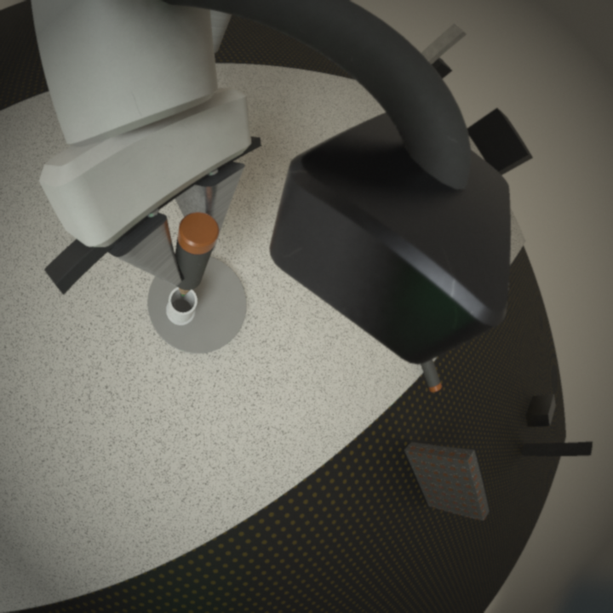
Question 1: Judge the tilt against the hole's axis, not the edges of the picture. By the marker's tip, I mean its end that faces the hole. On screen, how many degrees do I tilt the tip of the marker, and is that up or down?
4°, up

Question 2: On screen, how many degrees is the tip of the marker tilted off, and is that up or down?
4°, down

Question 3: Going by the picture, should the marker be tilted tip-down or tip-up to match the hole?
tip-up
